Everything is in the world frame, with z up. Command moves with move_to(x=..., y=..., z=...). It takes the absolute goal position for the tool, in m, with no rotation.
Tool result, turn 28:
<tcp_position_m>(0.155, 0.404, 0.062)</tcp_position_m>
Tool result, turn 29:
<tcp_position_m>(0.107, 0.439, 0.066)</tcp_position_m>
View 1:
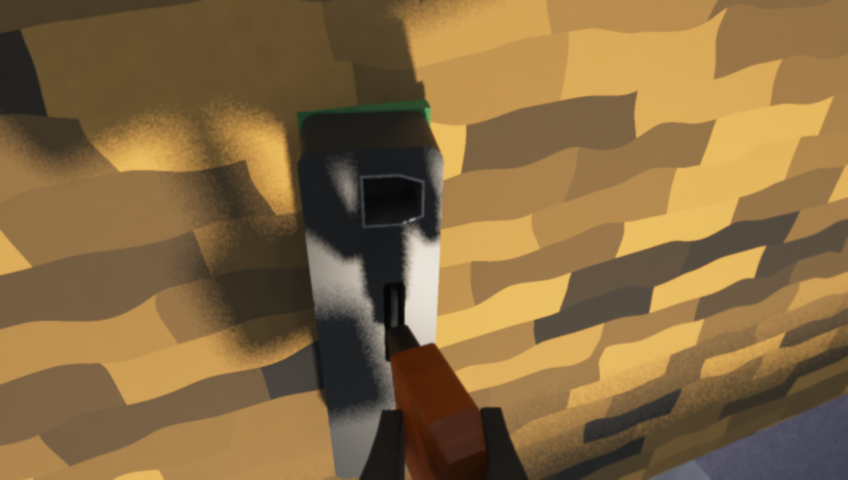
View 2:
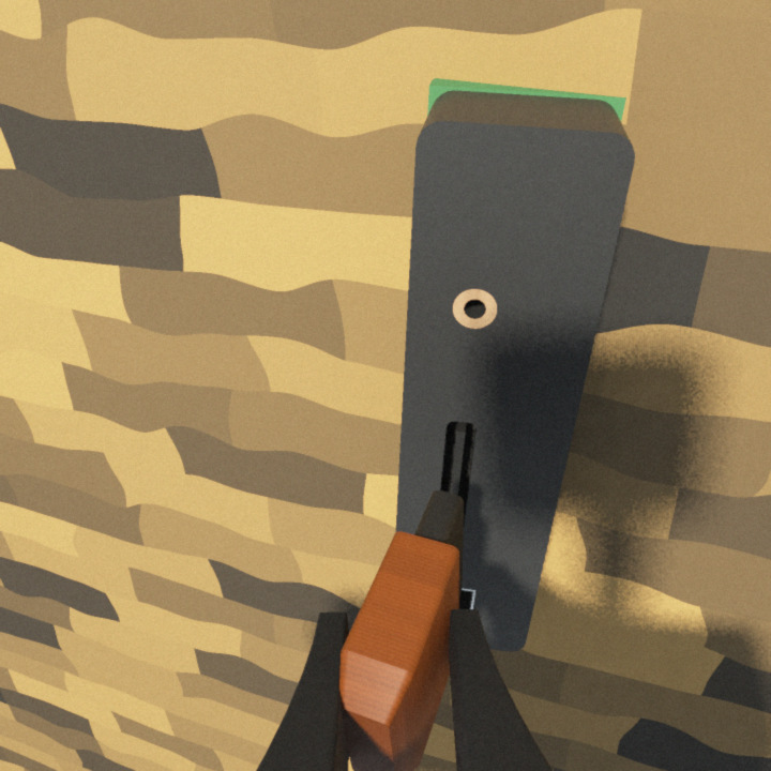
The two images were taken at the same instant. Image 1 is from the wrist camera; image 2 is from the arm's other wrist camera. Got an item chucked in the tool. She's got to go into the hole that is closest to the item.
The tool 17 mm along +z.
move_to(x=0.107, y=0.439, z=0.083)
